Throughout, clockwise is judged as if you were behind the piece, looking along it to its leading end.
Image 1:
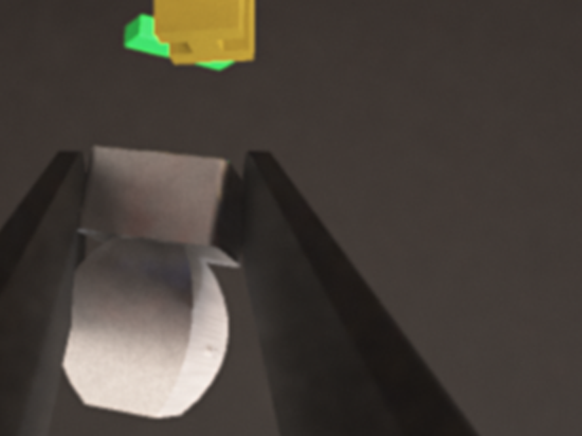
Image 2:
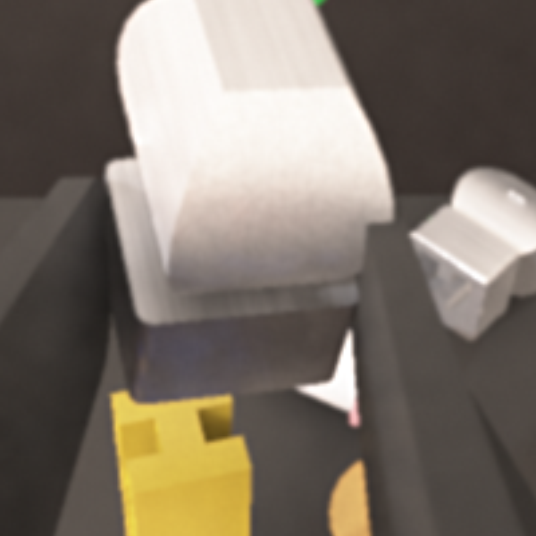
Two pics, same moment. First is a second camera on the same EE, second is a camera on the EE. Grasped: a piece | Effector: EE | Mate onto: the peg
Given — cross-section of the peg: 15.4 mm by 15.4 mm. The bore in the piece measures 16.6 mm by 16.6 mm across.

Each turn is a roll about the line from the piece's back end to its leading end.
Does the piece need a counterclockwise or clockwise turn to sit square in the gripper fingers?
Clockwise
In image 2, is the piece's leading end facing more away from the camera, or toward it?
Away
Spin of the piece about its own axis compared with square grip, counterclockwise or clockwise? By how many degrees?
Counterclockwise, 15 degrees
